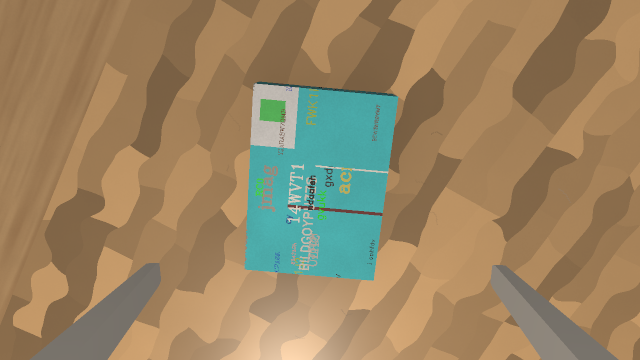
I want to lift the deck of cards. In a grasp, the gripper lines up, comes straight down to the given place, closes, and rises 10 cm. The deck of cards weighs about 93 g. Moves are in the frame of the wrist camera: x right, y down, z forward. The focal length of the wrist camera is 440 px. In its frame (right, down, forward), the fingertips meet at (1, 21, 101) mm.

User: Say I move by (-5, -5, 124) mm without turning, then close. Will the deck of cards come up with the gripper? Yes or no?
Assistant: Yes
